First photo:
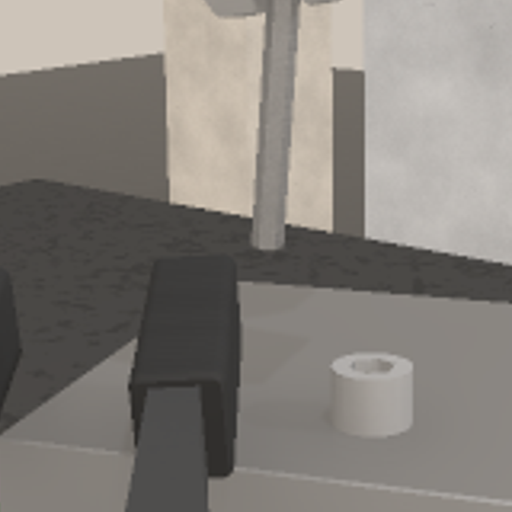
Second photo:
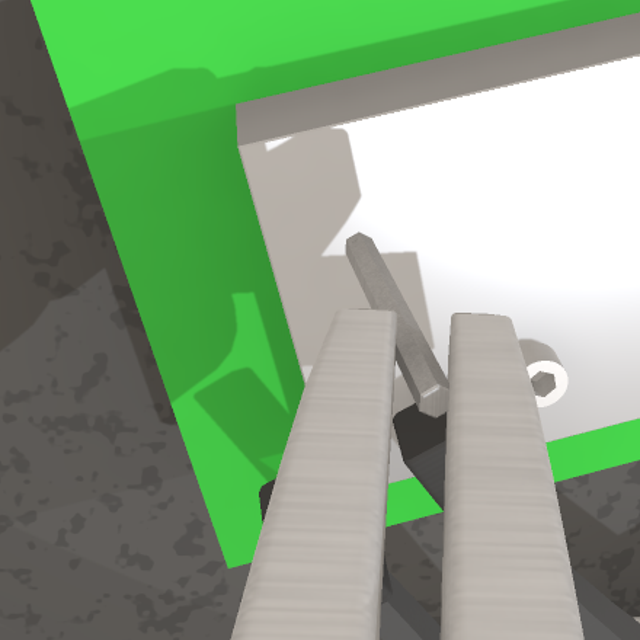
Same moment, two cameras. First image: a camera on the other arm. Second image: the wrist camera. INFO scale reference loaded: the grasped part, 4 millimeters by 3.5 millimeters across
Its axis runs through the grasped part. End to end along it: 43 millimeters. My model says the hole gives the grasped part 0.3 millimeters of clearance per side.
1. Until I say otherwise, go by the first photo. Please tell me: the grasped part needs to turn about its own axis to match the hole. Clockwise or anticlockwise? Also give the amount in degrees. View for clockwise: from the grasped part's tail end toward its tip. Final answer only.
13° anticlockwise

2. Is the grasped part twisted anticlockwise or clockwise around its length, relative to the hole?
clockwise

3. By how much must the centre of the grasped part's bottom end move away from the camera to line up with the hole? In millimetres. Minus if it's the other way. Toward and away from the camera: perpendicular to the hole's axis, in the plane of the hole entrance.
-35.7

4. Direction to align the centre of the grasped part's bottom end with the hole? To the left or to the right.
right

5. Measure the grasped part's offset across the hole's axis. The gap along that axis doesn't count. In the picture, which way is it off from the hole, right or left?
left

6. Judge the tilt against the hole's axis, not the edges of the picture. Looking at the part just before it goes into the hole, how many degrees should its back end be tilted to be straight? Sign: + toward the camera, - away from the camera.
-2°

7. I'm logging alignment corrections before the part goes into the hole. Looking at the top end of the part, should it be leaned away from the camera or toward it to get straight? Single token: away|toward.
away

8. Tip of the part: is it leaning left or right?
Left.

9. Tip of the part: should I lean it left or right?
Right.
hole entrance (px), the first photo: (372, 366)
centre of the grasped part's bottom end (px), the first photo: (267, 247)
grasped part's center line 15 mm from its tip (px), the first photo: (275, 128)
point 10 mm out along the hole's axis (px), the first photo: (372, 268)
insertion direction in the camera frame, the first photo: [0.01, 0.98, 0.21]
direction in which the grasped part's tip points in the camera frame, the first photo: [-0.07, 0.97, 0.24]
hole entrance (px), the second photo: (542, 384)
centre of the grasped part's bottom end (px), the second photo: (358, 245)
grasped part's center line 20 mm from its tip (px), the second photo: (389, 307)
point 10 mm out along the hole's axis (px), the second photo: (559, 419)
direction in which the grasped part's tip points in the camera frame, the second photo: [-0.27, -0.41, 0.87]
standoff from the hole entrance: 3.0 mm
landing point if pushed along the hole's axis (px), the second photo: (356, 236)
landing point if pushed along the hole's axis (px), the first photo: (267, 271)
